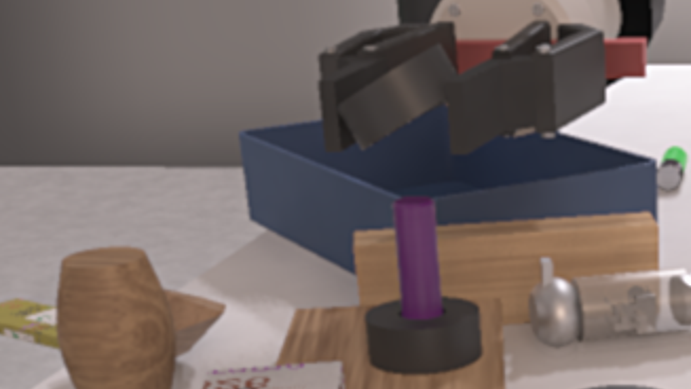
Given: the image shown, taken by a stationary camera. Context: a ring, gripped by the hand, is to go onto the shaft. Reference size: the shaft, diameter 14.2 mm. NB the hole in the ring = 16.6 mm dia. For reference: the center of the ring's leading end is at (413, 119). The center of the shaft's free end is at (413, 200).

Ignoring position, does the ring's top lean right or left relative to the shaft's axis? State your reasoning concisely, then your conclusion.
Lower end at (413, 119)
10 mm back along its center line: (397, 92)
If it were straight, that would be at (411, 88)
The difference has a component of 13.9 px left
At about 3.03 px/mm, that's 13.9 / 3.03 = 4.6 mm
Its top leans asin(4.6 / 10) = 27° that way, so its lower end points right
So: left
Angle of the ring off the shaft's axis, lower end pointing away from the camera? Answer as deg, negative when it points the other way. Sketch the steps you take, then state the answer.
If it were straight, the ring would be seen about 80° from end-on
It's seen about 90° from end-on
Its top leans 90 - 80 = 10° away from the camera, so its lower end points towards the camera
So: -10
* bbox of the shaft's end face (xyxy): [395, 196, 430, 204]
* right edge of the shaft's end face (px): (431, 199)
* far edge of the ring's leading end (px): (417, 116)
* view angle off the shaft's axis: 77 deg
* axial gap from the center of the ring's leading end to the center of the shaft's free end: 25.9 mm
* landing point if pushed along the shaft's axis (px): (420, 196)
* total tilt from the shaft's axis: 29 deg
